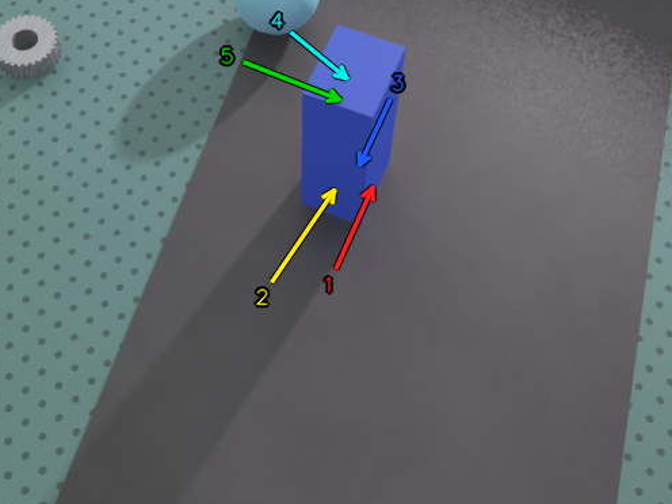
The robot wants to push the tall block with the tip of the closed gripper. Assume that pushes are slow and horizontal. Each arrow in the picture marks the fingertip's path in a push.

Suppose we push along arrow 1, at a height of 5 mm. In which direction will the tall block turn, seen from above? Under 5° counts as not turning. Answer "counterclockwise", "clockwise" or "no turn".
counterclockwise
